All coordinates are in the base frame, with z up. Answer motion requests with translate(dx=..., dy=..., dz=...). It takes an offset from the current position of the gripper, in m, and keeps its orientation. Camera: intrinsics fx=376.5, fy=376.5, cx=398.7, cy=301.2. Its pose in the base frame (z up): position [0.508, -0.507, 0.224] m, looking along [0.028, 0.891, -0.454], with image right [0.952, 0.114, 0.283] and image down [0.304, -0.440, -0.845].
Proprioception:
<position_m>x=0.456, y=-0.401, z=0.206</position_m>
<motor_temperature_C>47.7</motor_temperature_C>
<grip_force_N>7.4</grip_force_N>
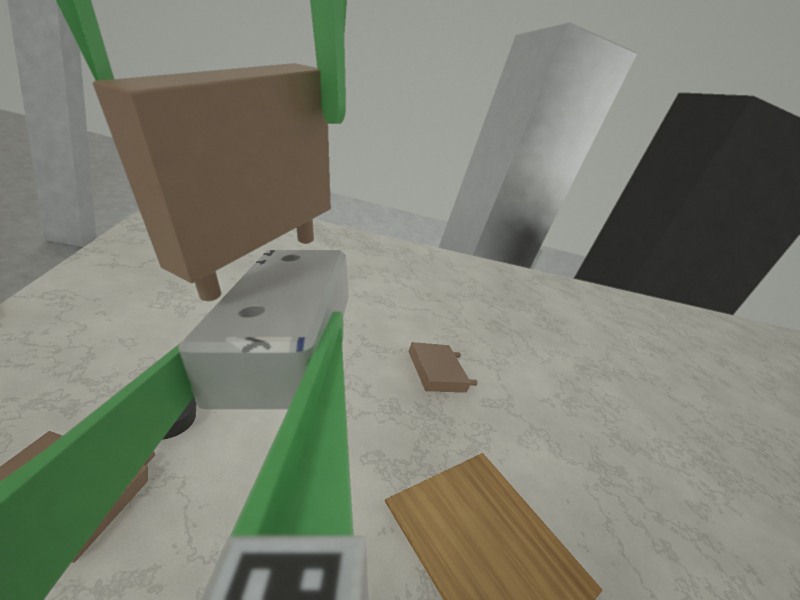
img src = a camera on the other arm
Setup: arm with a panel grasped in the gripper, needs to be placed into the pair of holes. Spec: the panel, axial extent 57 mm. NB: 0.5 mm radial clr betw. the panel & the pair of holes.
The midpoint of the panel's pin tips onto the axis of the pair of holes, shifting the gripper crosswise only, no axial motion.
translate(dx=0.005, dy=-0.005, dz=0.001)
